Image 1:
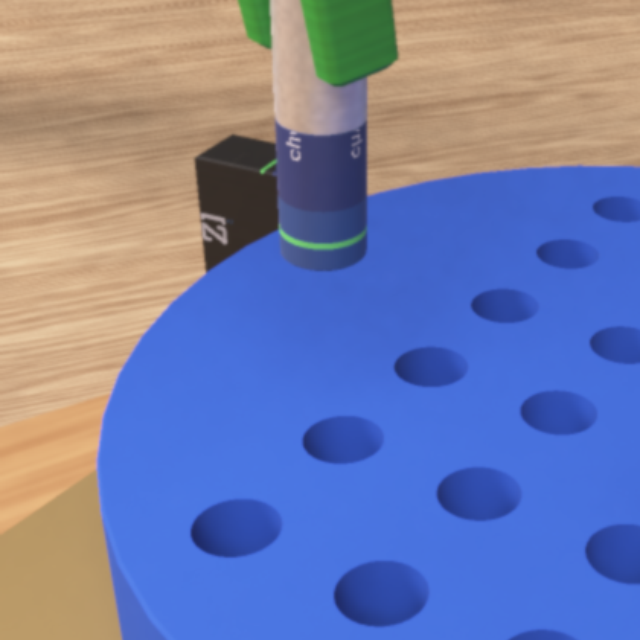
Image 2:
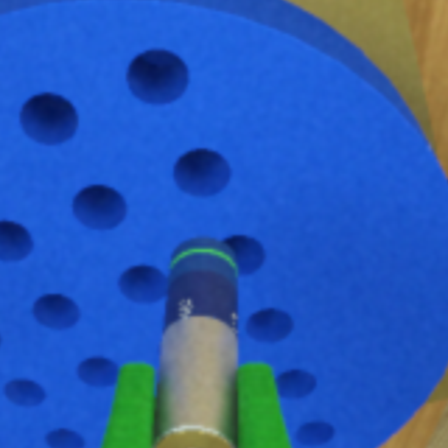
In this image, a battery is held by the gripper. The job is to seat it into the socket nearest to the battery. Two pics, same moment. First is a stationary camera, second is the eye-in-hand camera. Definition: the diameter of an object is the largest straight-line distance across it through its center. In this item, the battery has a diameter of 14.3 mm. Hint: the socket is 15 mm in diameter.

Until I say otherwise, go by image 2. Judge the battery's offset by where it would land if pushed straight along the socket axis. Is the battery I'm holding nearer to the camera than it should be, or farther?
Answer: It's nearer than it should be.
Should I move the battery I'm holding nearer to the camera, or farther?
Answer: I should move it farther.
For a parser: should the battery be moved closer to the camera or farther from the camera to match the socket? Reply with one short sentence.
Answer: It should be moved farther from the camera.
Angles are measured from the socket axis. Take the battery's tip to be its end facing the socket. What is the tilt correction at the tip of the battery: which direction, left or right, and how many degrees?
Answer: Left, 2°
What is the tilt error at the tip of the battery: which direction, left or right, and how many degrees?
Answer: Right, 2°
